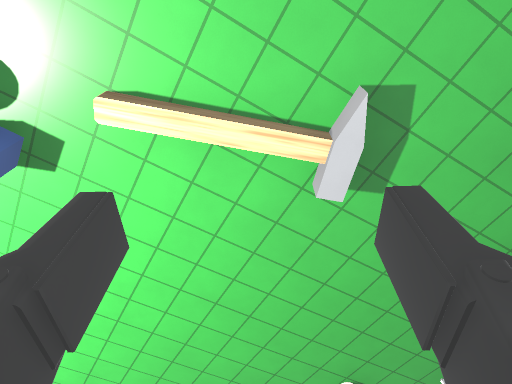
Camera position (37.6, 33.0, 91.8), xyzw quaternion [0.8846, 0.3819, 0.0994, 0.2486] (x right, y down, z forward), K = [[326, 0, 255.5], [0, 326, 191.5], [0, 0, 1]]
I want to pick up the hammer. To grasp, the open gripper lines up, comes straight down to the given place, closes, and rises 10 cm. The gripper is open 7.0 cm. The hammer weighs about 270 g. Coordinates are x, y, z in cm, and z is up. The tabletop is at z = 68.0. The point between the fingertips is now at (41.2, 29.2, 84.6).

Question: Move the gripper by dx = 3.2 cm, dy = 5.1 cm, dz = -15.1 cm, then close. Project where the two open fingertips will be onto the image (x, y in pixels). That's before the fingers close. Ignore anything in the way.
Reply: (292, 69) and (401, 66)

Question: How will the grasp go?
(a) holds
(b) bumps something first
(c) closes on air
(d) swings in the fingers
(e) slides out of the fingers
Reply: c

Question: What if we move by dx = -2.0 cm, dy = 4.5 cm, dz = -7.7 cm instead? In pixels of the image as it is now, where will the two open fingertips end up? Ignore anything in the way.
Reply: (214, 19) and (388, 13)

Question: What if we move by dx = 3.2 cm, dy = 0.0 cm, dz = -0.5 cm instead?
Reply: (209, 270) and (429, 267)

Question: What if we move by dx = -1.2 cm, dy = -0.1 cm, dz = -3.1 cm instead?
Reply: (125, 149) and (328, 144)

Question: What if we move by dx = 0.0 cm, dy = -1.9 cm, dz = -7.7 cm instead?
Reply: (156, 151) and (296, 148)
